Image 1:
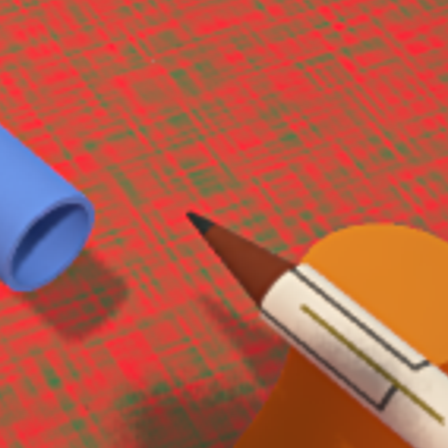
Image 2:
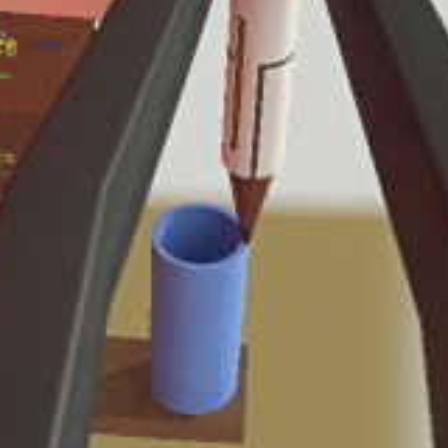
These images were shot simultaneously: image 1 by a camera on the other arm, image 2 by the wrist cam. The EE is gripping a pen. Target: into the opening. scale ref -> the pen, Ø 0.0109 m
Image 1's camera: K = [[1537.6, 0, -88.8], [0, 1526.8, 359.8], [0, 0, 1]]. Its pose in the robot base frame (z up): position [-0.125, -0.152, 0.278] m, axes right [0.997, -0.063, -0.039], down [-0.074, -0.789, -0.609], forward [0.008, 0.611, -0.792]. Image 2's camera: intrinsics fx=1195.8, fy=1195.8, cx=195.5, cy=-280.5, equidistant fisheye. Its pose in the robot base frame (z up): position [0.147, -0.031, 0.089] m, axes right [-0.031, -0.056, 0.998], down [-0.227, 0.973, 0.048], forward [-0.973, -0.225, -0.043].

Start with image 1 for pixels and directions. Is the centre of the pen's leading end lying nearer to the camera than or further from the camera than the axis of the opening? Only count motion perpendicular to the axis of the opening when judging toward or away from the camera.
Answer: Further
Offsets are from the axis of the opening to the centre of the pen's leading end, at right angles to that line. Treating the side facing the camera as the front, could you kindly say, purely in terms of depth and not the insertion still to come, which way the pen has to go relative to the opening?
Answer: Toward the front
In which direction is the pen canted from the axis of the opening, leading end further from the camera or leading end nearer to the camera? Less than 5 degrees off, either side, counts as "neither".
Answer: neither
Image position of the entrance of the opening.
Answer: [49, 244]
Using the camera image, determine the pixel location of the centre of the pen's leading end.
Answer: [188, 213]
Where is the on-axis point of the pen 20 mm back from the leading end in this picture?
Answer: [277, 286]
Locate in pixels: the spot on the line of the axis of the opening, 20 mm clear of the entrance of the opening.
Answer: [130, 316]
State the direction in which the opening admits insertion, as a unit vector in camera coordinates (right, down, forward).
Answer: [-0.60, -0.62, 0.50]
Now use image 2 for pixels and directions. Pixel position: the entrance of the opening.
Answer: [199, 234]
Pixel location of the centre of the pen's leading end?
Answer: [245, 243]
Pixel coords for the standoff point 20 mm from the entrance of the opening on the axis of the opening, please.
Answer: [203, 163]
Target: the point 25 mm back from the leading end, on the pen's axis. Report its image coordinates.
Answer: [253, 144]
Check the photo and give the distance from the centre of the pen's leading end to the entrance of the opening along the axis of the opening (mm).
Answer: 14.8 mm
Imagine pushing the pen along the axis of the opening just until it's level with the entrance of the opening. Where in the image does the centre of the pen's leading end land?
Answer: [241, 295]
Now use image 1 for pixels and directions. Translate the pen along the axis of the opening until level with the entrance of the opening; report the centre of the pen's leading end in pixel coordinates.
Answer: [126, 163]
